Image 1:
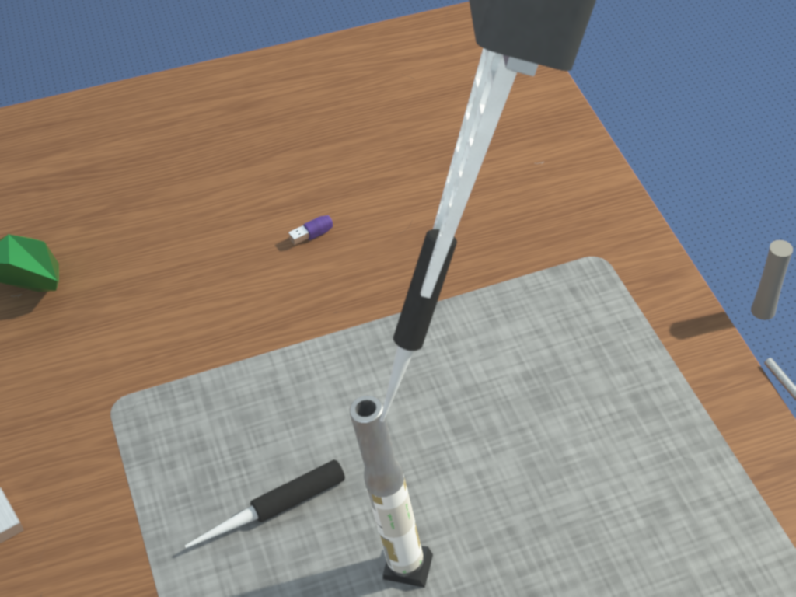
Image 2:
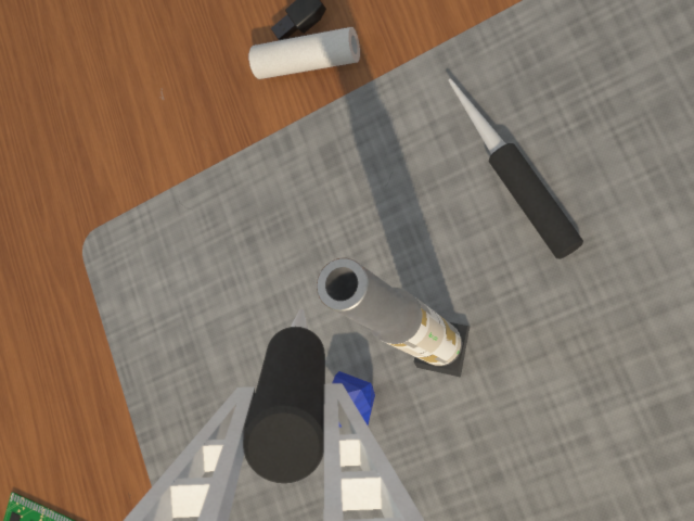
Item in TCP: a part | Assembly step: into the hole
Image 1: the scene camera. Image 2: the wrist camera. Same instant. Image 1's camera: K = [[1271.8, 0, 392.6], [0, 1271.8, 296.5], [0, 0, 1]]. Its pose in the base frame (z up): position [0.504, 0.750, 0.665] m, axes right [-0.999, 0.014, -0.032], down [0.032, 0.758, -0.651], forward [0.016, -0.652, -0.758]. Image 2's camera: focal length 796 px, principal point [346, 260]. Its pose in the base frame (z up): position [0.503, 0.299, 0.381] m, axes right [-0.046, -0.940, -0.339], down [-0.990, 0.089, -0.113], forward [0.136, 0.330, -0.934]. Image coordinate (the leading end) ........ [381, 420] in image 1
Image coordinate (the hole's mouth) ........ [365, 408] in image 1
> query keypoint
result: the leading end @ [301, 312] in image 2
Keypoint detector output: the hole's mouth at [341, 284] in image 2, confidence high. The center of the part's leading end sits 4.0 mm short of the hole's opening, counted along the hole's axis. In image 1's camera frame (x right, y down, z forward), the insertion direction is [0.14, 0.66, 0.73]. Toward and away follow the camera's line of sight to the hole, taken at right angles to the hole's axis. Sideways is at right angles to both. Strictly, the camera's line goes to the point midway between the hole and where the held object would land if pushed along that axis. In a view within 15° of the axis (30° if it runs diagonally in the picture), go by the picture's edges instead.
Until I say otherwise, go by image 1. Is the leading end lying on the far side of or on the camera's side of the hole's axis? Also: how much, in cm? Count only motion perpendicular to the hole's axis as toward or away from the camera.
1.3 cm to the camera's side
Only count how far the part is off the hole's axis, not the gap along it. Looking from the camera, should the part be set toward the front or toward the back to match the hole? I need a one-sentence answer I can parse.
It should be set toward the back.
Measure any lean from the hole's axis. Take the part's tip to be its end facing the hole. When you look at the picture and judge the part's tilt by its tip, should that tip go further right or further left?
The tip should go further right.
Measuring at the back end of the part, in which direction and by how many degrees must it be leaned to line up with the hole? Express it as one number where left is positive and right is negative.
+27°
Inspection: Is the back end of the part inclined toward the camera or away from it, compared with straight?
The back end is inclined 15° away from the camera.
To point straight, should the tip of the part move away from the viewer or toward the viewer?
away
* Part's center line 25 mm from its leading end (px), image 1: [395, 378]
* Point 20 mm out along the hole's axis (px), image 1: [359, 383]
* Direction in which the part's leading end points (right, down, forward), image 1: [-0.27, 0.85, 0.46]
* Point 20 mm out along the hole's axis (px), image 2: [318, 270]
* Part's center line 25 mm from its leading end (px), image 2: [298, 333]
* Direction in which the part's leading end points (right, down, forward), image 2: [-0.03, -0.17, 0.99]
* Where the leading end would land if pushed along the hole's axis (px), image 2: [306, 314]
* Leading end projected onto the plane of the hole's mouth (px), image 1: [383, 425]
